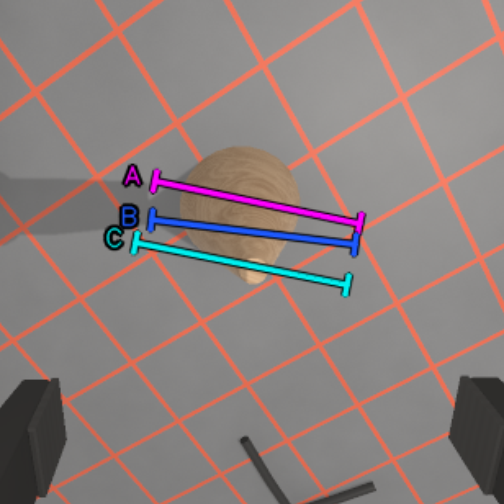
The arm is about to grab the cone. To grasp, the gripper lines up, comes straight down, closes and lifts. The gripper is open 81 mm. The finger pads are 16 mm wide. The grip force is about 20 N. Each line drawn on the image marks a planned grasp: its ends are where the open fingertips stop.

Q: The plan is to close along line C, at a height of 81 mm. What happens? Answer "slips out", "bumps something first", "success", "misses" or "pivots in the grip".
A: success
